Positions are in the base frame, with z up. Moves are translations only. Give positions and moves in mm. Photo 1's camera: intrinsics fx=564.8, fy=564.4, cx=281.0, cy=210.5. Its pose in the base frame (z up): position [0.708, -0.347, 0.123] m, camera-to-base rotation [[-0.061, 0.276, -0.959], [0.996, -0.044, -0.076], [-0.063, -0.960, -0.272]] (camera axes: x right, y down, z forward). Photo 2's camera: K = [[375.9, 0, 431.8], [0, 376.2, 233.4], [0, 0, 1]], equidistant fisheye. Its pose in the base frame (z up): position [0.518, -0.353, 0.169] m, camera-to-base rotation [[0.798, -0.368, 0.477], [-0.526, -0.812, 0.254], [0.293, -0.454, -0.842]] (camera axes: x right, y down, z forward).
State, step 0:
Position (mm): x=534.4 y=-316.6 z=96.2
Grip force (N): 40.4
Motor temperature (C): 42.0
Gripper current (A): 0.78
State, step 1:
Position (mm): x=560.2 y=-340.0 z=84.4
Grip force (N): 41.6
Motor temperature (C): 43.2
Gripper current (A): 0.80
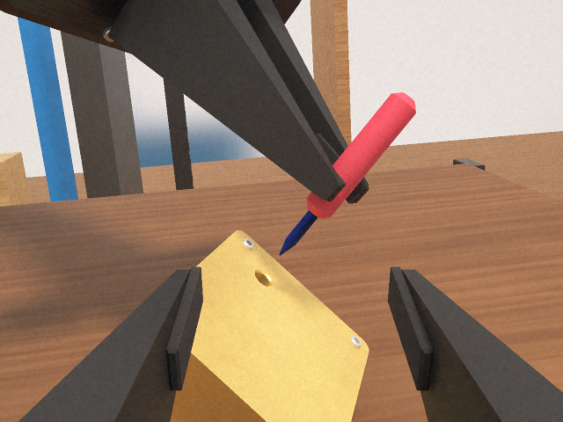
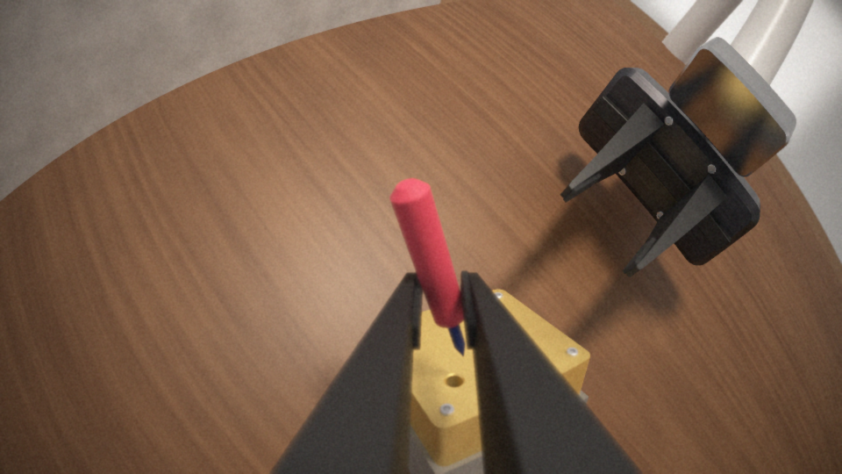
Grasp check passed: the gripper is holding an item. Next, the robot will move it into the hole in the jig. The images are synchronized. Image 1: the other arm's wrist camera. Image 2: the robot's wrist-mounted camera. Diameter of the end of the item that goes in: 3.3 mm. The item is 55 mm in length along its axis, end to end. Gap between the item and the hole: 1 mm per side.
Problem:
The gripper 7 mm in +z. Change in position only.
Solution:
x=0.0 y=0.0 z=7.0

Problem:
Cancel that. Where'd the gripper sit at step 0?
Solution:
x=534.4 y=-316.6 z=96.2

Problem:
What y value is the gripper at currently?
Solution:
-340.0 mm
